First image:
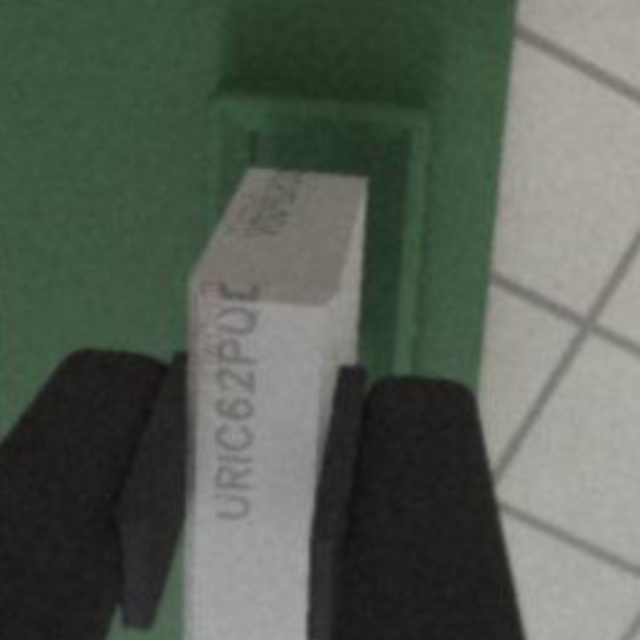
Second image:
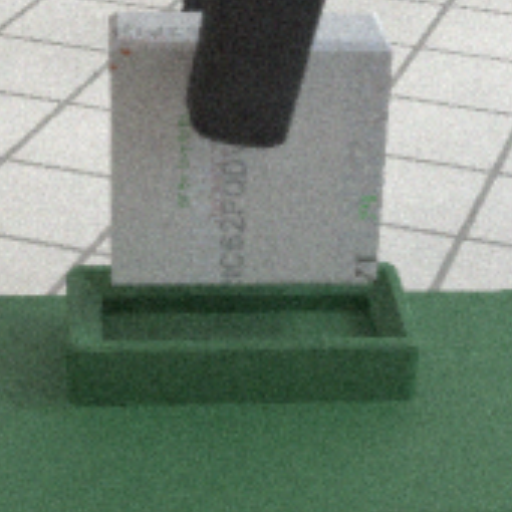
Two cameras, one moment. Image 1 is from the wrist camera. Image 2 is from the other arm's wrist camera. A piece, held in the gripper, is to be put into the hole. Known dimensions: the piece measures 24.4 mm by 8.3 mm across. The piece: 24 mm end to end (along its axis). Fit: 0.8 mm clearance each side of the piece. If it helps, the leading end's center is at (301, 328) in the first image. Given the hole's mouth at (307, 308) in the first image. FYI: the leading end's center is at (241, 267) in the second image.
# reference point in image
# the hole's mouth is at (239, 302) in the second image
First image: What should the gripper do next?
It's lined up and straight, so push it straight in.
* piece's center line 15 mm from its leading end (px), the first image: (275, 416)
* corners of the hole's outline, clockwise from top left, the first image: (247, 138), (383, 150), (362, 464), (238, 453)
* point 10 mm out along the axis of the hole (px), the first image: (291, 361)
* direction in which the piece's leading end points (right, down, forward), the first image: [0.01, -0.38, 0.92]
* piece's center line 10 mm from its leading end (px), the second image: (244, 170)
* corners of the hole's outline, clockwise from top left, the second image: (100, 278), (368, 276), (382, 326), (102, 330)
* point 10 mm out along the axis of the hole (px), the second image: (242, 207)
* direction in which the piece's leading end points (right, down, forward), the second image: [-0.04, 0.87, 0.49]
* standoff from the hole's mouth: 4 mm
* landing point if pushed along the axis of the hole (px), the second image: (240, 302)
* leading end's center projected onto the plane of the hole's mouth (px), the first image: (307, 309)
